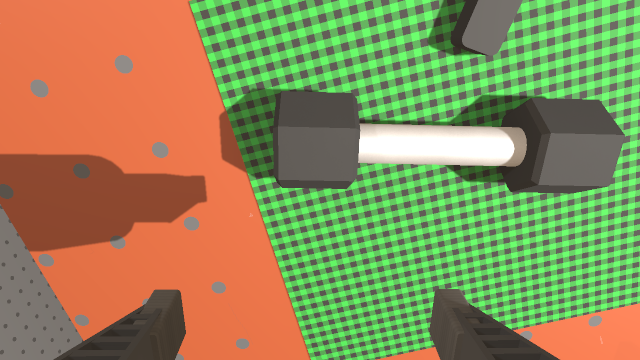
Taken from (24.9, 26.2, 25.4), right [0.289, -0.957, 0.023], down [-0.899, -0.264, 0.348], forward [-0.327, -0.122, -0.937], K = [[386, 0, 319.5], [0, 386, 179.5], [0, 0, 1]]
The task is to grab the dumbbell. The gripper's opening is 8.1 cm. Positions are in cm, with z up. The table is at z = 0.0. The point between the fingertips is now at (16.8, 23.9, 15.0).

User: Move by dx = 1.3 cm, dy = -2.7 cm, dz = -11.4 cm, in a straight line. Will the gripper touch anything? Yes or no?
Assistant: Yes
